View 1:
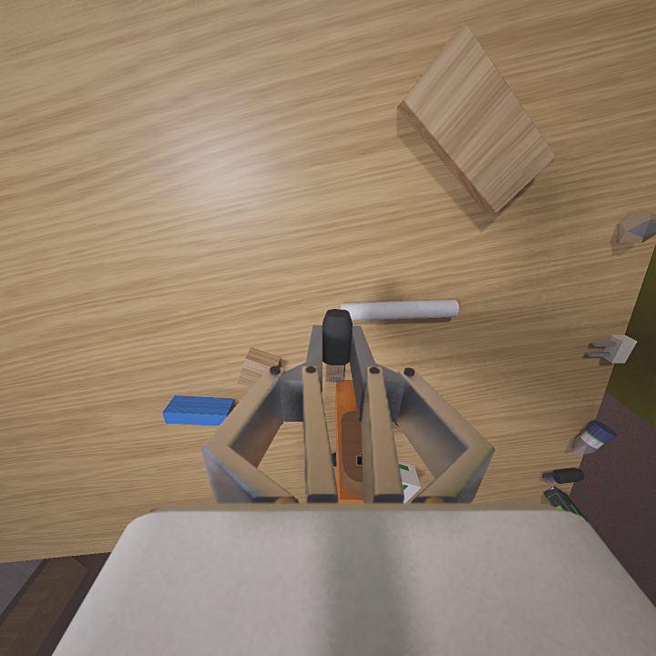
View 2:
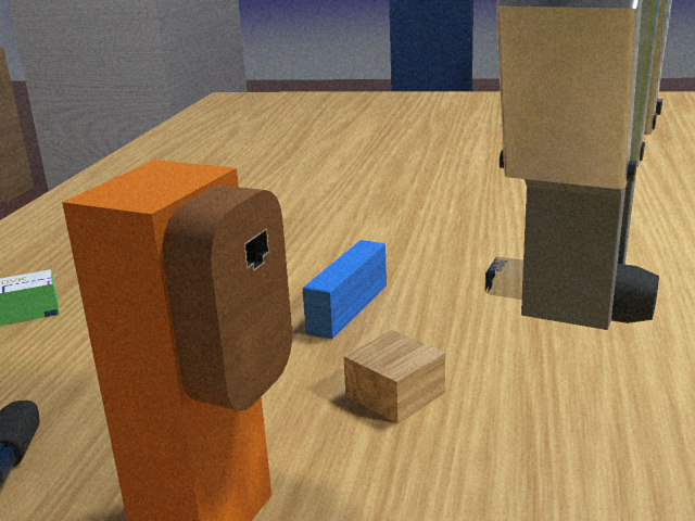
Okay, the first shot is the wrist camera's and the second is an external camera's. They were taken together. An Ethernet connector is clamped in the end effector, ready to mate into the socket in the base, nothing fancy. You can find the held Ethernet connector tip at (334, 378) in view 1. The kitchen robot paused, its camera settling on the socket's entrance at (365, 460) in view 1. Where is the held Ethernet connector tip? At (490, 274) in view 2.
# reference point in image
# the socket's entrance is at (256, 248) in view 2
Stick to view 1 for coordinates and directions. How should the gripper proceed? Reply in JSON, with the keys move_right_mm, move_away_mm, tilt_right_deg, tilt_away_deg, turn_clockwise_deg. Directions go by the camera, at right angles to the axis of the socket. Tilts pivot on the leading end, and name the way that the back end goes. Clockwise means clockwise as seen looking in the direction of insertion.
{"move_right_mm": 25.3, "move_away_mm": -6.1, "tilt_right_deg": 0, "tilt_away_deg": 0, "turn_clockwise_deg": 1}
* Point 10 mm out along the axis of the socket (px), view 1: (366, 451)
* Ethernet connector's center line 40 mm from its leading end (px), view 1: (337, 322)
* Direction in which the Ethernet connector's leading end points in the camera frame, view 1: [-0.03, 0.89, 0.46]
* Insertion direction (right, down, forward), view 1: [-0.03, 0.89, 0.46]
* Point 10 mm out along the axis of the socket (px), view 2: (286, 252)
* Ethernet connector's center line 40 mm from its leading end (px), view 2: (632, 294)
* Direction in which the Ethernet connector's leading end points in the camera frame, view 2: [-0.91, -0.13, 0.40]
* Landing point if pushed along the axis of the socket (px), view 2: (297, 247)
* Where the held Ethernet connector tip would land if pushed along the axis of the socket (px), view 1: (331, 448)
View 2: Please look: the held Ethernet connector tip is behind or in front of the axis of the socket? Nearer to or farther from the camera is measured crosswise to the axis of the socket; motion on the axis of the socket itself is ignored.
Behind
